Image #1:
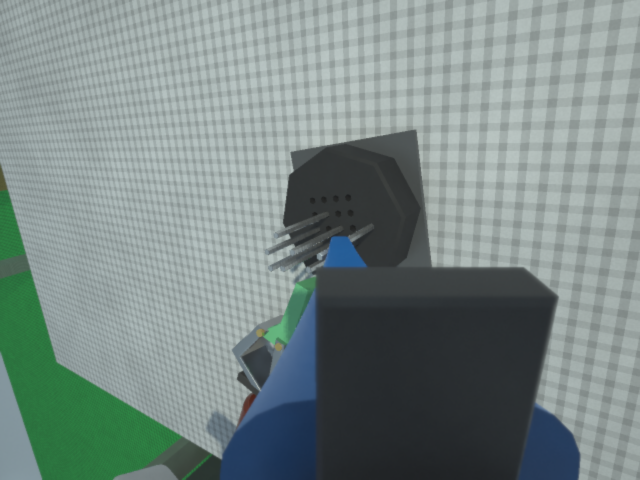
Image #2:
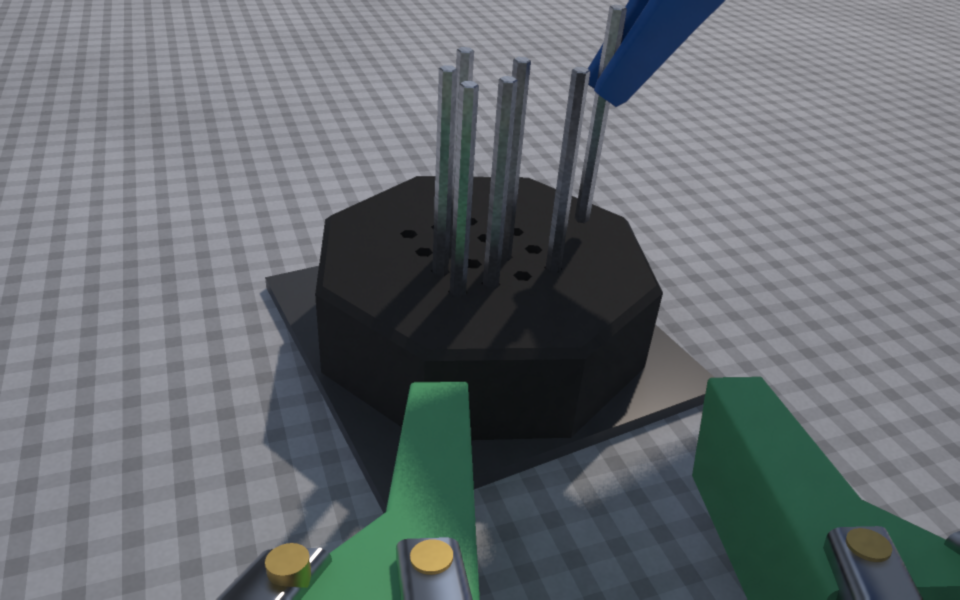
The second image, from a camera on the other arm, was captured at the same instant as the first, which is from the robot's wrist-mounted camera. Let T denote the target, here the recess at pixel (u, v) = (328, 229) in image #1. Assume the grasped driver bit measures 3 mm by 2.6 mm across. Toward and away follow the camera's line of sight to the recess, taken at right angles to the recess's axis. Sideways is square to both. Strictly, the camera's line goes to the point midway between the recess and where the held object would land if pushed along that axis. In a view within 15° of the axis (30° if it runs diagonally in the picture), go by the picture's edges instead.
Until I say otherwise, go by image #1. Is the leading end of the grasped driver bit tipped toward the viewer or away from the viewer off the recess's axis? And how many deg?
0°

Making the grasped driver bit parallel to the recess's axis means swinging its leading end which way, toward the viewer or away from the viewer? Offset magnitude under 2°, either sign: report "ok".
ok

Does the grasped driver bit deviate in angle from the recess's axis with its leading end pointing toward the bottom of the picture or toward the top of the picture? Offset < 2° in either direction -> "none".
none

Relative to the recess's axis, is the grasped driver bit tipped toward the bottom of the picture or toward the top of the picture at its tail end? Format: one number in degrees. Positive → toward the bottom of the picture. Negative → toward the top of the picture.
1

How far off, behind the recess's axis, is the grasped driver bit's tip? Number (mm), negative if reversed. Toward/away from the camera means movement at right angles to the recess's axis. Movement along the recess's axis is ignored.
-24.5

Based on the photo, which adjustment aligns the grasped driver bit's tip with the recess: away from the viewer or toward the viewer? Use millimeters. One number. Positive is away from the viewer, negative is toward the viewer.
24.5
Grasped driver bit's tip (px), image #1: (371, 226)
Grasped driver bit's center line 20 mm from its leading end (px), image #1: (349, 239)
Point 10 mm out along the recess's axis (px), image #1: (317, 234)
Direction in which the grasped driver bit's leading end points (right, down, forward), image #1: [0.55, -0.29, 0.78]
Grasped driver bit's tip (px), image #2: (581, 220)
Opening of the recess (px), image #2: (472, 263)
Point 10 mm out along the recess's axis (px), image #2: (475, 218)
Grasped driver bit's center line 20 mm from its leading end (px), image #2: (597, 129)
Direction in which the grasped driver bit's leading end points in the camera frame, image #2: [-0.07, 0.80, 0.60]
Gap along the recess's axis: 3.5 mm
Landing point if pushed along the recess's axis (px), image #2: (579, 234)
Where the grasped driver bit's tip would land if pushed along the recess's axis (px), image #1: (374, 224)
